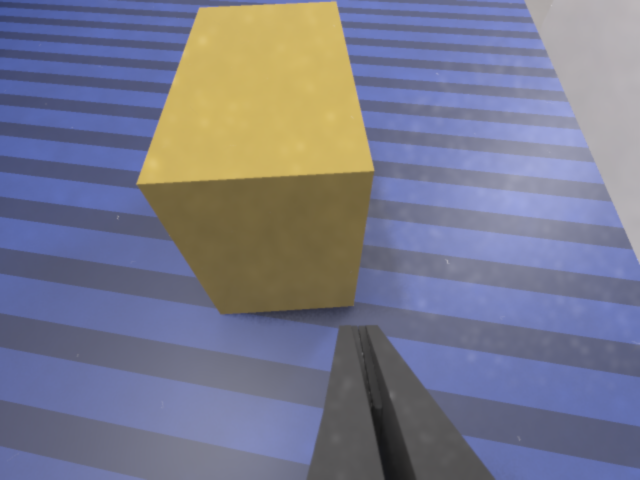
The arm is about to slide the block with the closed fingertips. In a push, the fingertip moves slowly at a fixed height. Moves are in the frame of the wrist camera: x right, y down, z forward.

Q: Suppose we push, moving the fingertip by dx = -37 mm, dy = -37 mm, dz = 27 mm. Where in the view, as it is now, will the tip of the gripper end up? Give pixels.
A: (253, 225)

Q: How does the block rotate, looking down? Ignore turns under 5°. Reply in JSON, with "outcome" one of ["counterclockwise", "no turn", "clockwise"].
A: {"outcome": "clockwise"}
